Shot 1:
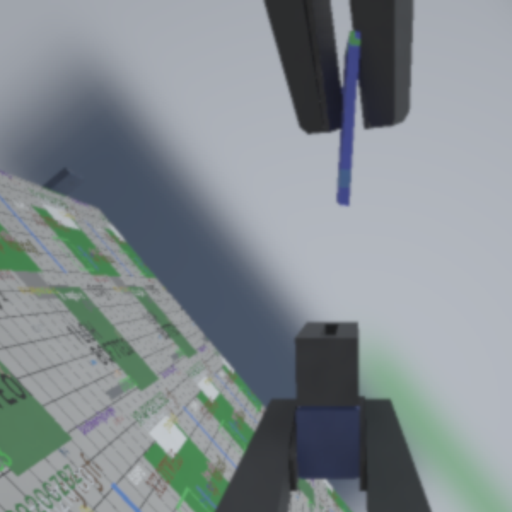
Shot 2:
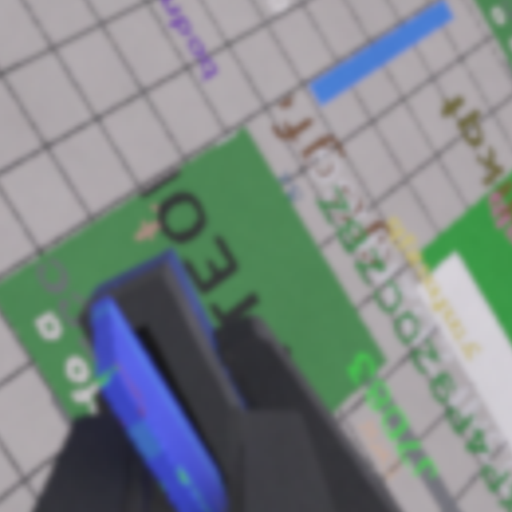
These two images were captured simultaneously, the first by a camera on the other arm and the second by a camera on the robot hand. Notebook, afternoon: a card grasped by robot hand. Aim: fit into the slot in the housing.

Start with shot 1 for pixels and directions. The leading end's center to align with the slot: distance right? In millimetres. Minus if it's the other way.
-3
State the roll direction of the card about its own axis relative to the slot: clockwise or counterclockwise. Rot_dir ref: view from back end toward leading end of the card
counterclockwise
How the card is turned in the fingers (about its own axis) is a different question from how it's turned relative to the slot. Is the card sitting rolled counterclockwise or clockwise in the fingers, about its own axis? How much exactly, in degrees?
counterclockwise, 29.0 deg
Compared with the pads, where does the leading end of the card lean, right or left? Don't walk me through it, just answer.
left
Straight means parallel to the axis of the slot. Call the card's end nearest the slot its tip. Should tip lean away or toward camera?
toward
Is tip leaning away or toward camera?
away
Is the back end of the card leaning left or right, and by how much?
Right, 3.7°
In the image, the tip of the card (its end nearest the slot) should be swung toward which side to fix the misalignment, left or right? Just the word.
right
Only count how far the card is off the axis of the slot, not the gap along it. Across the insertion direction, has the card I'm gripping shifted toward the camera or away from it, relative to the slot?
It has shifted away from the camera.
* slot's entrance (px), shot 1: (330, 328)
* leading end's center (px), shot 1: (342, 204)
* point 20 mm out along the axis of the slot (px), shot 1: (329, 235)
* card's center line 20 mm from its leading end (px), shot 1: (348, 106)
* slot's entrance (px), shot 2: (180, 414)
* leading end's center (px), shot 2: (156, 390)
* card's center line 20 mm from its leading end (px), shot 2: (167, 446)
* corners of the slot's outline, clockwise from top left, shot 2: (124, 334), (147, 323), (234, 491), (212, 502)
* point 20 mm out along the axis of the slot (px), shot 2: (173, 453)
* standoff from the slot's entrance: 27 mm
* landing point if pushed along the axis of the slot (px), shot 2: (167, 345)
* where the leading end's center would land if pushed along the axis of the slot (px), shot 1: (342, 324)
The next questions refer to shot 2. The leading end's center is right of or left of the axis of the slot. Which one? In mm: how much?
left, 2 mm
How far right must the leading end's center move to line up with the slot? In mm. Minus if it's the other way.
2
